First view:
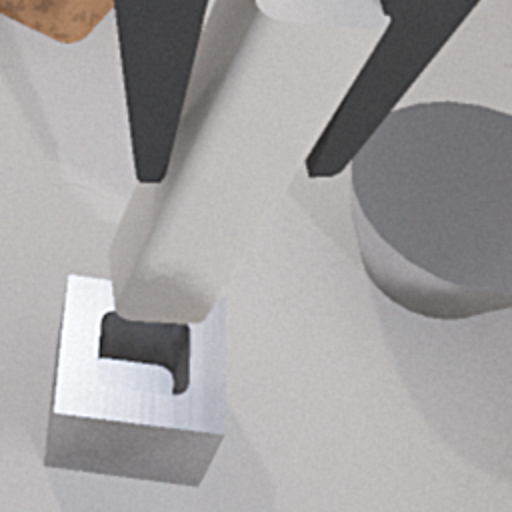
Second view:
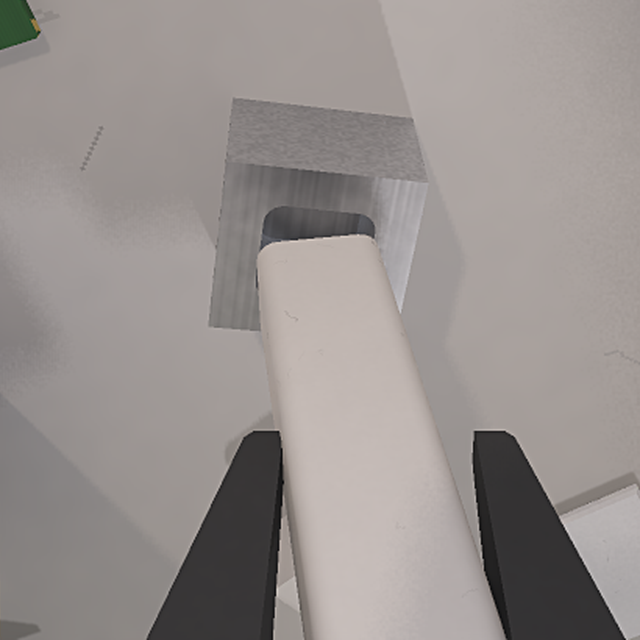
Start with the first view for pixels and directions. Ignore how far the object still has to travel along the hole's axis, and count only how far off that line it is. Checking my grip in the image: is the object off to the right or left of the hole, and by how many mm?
Left, 1.2 mm
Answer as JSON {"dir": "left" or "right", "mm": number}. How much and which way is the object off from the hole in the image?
{"dir": "left", "mm": 1.2}
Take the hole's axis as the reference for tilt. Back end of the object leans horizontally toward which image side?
Right
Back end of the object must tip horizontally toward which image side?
Left
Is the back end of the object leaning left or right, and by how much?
Right, 6.2°
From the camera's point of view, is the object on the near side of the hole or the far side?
The far side.
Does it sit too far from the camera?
Yes.
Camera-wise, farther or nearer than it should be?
Farther
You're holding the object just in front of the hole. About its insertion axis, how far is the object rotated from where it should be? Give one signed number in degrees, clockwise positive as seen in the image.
-8.9°
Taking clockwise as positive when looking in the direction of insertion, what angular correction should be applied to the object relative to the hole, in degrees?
8.9°
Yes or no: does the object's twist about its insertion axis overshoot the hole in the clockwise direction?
No
